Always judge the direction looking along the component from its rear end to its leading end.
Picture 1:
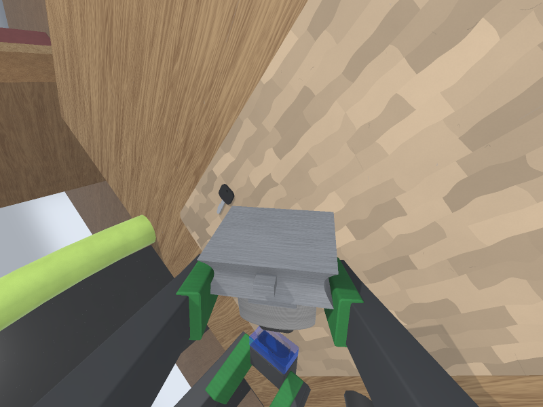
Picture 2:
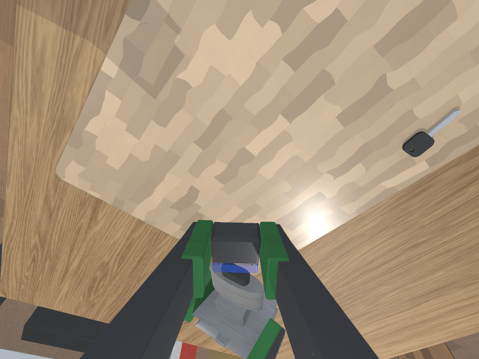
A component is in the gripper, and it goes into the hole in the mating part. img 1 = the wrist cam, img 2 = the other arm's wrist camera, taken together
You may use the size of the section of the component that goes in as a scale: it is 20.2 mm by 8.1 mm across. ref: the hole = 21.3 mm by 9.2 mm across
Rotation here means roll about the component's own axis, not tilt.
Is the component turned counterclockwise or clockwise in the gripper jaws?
Clockwise
